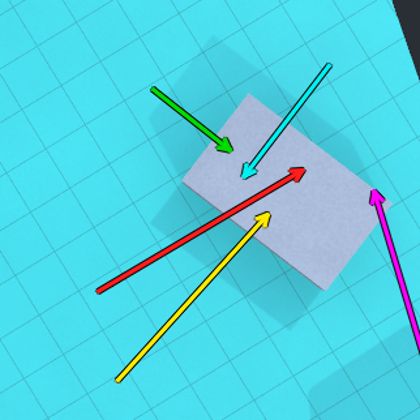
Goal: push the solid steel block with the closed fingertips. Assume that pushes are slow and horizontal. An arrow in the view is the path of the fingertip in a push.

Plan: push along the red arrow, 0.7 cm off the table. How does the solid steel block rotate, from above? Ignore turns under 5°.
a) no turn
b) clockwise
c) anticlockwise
b
